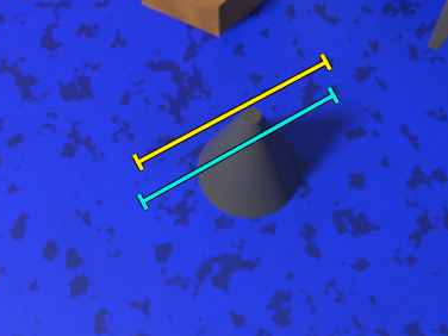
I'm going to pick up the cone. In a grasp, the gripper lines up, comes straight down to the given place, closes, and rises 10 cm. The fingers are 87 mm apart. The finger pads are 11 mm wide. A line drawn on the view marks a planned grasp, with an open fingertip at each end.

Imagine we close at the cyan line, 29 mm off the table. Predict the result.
It's held firmly, and lifts cleanly.
